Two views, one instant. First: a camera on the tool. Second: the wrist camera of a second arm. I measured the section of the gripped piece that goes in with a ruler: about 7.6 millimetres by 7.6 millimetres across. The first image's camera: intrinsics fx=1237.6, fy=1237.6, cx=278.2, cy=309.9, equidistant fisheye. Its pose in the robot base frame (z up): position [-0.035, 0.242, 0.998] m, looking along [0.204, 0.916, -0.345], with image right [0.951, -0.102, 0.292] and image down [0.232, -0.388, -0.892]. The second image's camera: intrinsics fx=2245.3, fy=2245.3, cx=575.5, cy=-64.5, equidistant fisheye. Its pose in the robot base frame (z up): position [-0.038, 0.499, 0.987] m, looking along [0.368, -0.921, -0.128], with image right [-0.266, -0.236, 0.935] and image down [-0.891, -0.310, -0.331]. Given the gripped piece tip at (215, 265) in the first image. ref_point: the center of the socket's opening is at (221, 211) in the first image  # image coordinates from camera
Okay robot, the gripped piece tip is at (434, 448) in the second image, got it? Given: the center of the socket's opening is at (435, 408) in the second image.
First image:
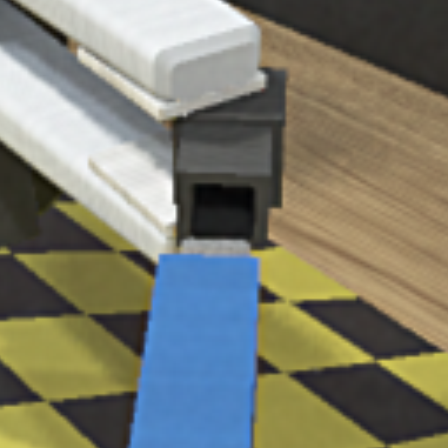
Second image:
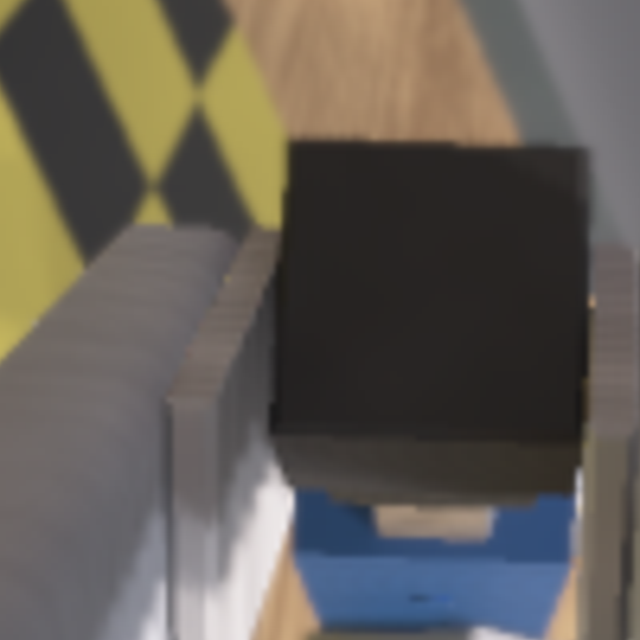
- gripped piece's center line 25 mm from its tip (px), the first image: (200, 423)
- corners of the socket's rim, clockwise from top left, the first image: (188, 183), (255, 185), (254, 240), (189, 237)
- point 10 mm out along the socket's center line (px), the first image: (216, 262)
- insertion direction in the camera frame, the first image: [0.03, -0.64, 0.77]
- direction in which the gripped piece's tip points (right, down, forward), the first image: [0.02, -0.64, 0.77]
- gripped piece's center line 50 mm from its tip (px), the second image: (434, 576)
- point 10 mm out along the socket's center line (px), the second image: (436, 447)
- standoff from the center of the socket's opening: 10.3 mm
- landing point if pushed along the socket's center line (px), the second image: (433, 408)
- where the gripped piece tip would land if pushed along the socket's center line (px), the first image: (221, 212)
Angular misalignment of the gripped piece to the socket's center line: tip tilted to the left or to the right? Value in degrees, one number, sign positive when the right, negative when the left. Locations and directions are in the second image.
0
